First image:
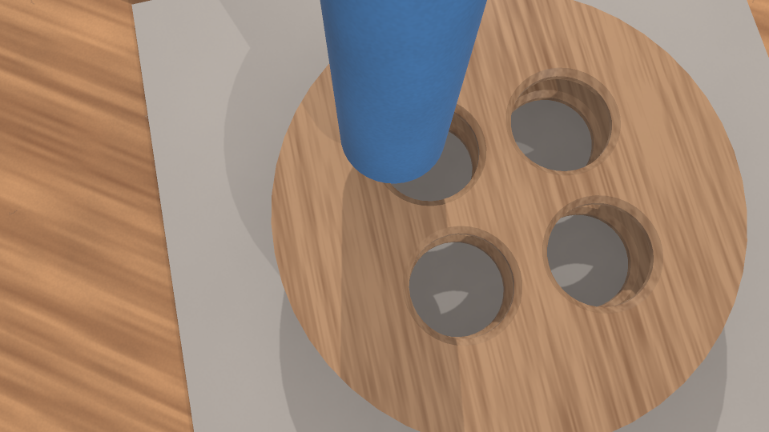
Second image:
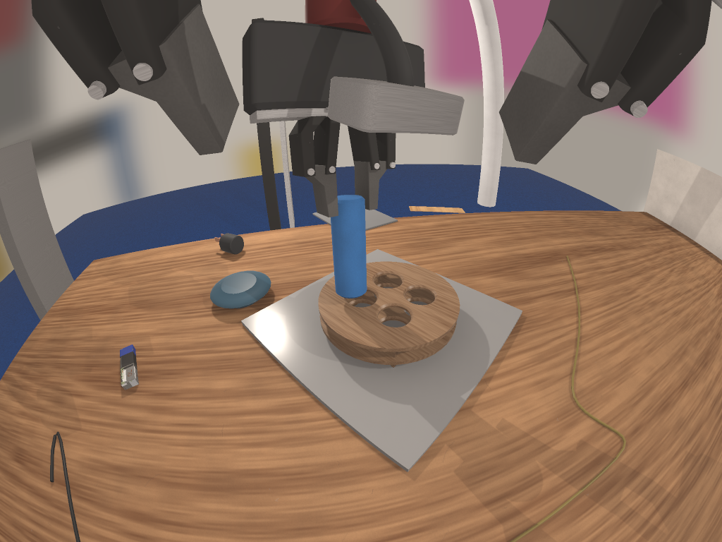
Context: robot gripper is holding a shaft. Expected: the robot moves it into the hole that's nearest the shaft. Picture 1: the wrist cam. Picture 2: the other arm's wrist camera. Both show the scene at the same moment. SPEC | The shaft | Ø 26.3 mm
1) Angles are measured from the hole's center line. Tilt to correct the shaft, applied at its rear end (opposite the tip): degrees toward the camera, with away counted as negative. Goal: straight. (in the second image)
7°
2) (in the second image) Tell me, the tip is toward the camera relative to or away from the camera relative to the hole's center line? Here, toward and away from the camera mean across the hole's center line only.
toward
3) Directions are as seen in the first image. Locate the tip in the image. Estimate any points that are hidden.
(392, 137)
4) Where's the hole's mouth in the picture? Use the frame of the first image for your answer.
(429, 150)
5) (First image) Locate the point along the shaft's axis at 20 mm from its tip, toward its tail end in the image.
(395, 98)
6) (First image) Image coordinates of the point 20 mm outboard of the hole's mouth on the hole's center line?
(432, 123)
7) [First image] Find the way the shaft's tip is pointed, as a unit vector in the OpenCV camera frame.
[-0.02, 0.28, 0.96]
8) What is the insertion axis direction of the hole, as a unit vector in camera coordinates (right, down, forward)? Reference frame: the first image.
[0.04, 0.18, 0.98]
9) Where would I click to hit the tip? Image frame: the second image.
(351, 291)
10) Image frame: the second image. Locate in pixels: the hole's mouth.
(361, 296)
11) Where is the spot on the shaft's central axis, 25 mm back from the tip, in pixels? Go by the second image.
(350, 264)
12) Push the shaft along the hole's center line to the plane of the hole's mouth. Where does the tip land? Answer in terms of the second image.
(351, 299)
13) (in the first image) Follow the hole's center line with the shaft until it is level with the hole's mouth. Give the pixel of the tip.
(393, 147)
